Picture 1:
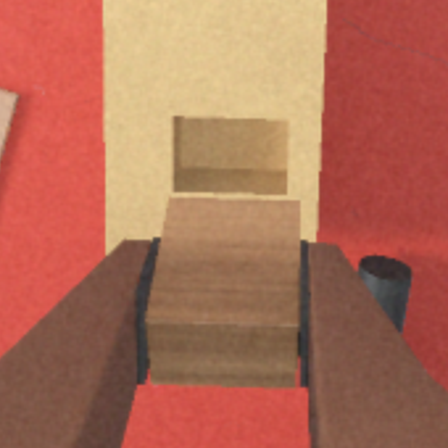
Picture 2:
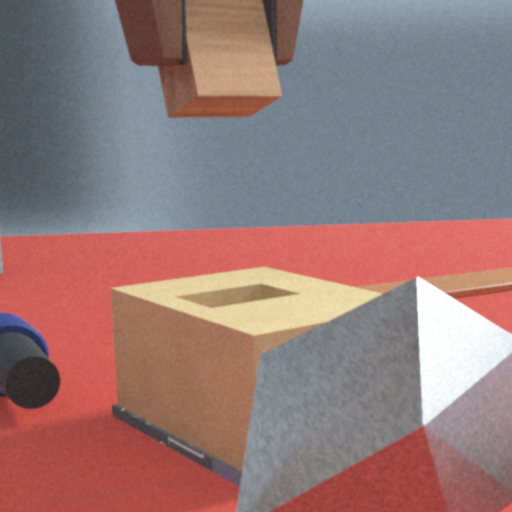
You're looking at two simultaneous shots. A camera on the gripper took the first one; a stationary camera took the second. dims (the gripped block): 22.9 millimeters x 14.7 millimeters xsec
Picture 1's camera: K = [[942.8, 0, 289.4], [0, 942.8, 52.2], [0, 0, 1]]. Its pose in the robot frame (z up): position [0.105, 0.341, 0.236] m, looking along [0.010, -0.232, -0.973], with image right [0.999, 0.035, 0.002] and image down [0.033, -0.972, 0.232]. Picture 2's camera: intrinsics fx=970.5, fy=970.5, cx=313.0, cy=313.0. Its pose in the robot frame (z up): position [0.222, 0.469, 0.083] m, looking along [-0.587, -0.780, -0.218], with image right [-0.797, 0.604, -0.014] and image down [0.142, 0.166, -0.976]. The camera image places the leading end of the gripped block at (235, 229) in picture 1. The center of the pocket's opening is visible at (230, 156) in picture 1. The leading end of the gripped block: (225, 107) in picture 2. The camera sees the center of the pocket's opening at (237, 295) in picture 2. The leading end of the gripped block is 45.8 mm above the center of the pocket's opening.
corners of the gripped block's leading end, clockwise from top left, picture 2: (168, 118), (198, 96), (282, 96), (249, 117)
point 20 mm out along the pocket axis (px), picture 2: (235, 215)

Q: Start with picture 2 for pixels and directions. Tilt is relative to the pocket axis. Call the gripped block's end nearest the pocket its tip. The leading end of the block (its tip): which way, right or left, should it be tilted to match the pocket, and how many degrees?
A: Left, 9.6°

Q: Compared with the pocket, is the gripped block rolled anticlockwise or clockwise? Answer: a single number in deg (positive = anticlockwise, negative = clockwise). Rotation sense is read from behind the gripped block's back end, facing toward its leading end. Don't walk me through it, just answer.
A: 0.7
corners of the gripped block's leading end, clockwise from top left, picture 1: (169, 196), (300, 199), (298, 261), (173, 257)

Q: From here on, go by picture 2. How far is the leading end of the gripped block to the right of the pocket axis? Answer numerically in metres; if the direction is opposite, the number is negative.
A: -0.0015

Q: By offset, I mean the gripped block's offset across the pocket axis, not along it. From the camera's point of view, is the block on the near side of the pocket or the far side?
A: The near side.

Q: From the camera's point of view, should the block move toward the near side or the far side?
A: Toward the far side.
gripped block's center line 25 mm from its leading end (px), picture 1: (224, 341)
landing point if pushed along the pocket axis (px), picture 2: (231, 298)

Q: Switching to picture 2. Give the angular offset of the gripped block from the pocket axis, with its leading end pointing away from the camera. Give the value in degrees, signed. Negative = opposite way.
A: -16.9

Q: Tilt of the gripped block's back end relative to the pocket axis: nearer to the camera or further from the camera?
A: further
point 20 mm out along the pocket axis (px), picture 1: (225, 189)
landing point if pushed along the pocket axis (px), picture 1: (246, 145)

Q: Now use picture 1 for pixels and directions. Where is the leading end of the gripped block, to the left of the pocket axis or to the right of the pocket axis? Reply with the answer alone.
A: right
